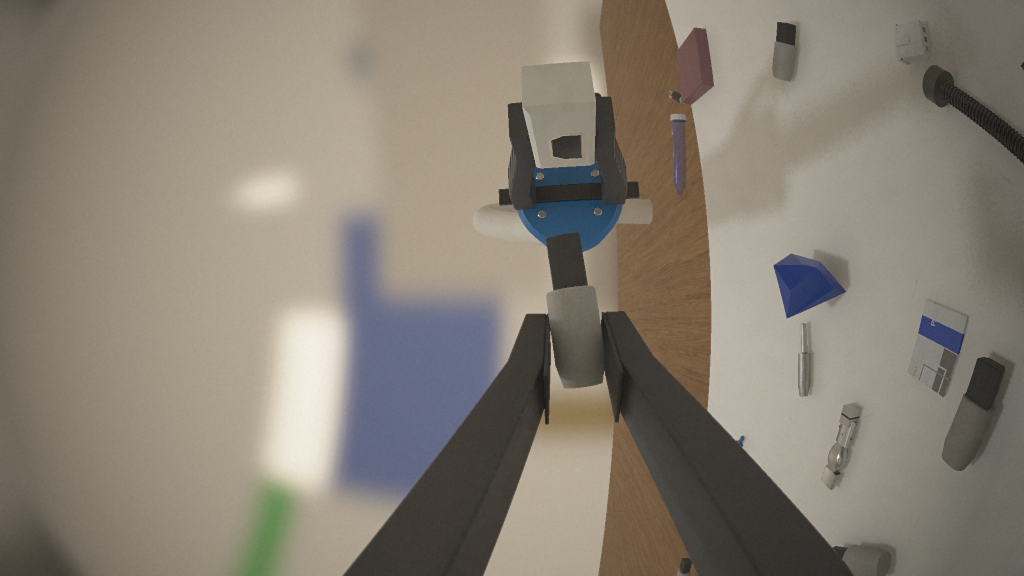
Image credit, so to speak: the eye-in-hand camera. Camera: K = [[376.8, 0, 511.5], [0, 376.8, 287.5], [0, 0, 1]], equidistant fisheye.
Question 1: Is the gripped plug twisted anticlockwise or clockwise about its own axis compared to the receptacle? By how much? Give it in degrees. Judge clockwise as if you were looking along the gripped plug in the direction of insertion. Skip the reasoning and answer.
3° clockwise
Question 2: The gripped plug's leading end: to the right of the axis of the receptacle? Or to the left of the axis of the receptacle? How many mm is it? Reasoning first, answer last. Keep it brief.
Tip at [561, 240], receptacle at [566, 147]
Gap along the axis ≈ 30.3 mm
Pushed straight in, it lands at [556, 146]
Its miss has a component of 9.9 px to the left
Scale that way ≈ 3.32 px/mm
Offset = 9.9 / 3.32 = 3.0 mm
Final answer: 3.0 mm left
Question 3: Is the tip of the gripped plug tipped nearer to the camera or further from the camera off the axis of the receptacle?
nearer
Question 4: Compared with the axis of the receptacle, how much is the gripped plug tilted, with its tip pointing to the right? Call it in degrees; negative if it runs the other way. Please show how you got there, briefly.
Tip at [561, 240]
30 mm back along its center line: [578, 352]
If it were straight, that would be at [565, 353]
The difference has a component of 13.5 px to the right
At about 3.93 px/mm, that's 13.5 / 3.93 = 3.4 mm
Its tail end leans asin(3.4 / 30) = 7° that way, so its tip points to the left
Final answer: -7
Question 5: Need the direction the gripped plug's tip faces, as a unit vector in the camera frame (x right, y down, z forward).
[-0.13, -0.98, 0.16]
